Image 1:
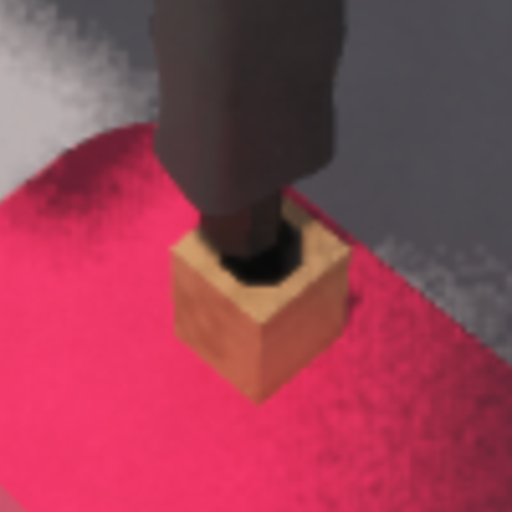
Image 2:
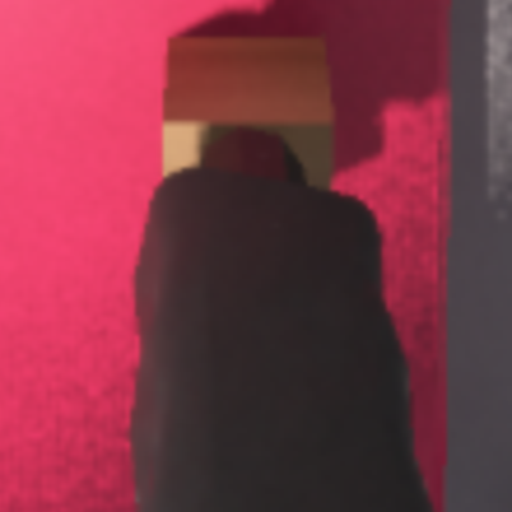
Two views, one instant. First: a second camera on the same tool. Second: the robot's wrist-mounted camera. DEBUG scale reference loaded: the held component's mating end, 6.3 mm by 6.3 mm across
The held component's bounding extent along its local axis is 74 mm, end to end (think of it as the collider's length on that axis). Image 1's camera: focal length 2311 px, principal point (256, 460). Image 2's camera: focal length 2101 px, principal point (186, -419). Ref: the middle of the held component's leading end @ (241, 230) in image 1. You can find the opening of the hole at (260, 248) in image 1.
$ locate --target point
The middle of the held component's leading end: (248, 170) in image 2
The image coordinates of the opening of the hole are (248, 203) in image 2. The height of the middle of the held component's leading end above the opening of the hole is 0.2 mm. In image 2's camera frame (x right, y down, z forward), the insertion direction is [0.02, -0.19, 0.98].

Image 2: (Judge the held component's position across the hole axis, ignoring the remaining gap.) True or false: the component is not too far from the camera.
True

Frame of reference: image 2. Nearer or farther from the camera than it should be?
nearer

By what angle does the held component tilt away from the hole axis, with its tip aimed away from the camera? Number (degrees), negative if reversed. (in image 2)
0.1

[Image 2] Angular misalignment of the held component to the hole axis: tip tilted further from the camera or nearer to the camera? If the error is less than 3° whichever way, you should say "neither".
neither

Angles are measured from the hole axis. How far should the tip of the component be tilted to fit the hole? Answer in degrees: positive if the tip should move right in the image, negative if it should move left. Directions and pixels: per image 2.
+1.6°

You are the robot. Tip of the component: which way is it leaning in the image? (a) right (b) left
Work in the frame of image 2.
b
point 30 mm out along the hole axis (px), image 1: (265, 10)
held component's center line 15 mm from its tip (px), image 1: (245, 116)
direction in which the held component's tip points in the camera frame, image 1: [-0.03, 0.50, 0.86]
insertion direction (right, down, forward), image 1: [-0.01, 0.48, 0.87]
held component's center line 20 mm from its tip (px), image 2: (263, 347)
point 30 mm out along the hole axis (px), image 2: (255, 504)
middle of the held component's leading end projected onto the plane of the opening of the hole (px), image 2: (248, 168)
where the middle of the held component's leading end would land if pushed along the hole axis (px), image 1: (241, 232)

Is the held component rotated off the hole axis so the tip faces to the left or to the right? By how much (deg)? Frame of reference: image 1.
1.0° left

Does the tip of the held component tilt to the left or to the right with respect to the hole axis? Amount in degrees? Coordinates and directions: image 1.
1.0° left
